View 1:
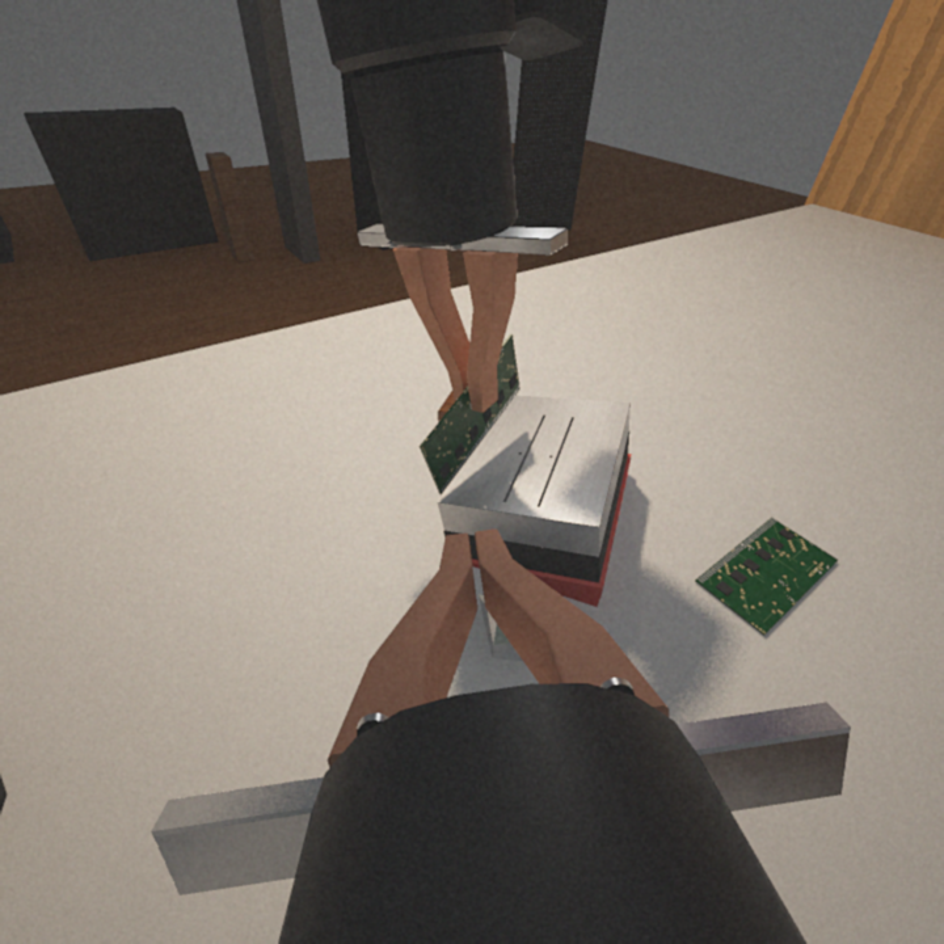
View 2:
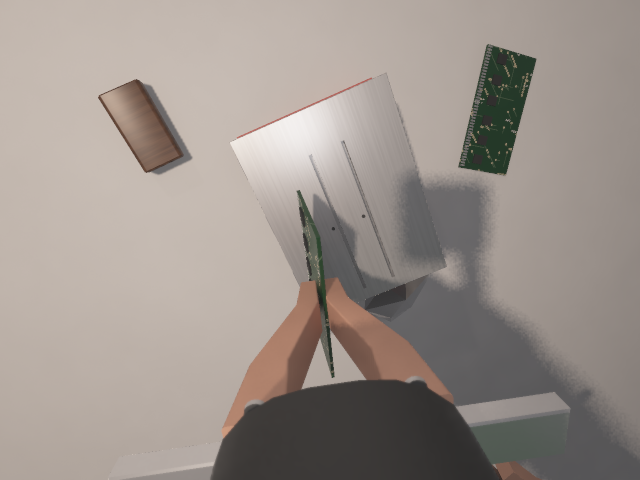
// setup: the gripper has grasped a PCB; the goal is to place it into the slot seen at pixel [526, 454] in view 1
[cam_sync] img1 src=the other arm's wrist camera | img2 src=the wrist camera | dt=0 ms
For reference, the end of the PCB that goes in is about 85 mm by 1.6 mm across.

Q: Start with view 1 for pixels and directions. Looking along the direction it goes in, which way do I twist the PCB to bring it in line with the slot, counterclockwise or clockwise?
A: Twist it 15.4° counterclockwise.
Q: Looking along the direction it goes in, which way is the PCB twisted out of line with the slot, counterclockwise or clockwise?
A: It's twisted 15.4° clockwise out of line.
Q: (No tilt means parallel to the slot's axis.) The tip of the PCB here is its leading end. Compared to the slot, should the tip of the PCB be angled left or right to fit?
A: Left.
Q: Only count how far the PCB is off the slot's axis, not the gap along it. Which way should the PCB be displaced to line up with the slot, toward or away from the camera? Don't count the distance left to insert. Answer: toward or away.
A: toward
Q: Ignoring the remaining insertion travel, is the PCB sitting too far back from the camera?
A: Yes.
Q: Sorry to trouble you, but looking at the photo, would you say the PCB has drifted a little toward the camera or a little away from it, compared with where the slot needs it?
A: away
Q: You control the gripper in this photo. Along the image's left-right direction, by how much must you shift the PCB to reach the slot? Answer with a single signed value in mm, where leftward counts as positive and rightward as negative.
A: -24 mm
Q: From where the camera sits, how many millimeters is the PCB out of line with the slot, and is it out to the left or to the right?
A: 24 mm, to the left
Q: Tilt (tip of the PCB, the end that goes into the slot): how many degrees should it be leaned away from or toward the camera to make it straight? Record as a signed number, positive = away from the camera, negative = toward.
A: -16.5°
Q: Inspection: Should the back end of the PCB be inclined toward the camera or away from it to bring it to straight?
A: The back end should be inclined 16.5° away from the camera.
